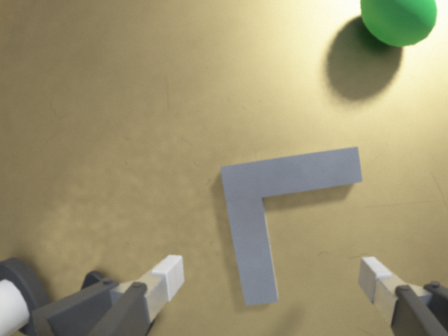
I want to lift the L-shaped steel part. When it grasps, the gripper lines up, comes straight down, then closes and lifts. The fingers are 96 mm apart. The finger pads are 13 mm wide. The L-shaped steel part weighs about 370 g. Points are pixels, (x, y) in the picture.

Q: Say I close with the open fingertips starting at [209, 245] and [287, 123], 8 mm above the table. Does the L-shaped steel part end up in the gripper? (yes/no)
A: no
